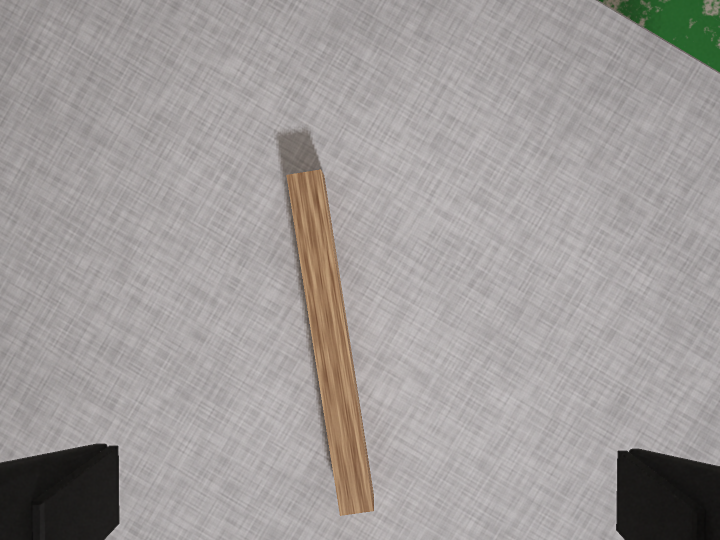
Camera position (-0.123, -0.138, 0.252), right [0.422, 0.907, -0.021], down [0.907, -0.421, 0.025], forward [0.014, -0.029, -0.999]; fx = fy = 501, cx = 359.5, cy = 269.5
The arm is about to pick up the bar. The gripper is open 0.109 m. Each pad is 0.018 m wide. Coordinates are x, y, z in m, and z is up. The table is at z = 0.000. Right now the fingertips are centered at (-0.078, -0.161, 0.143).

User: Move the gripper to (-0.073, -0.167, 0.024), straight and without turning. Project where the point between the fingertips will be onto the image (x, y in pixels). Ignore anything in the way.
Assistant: (360, 383)

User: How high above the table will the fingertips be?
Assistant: 0.024 m

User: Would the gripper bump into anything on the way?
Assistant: No.
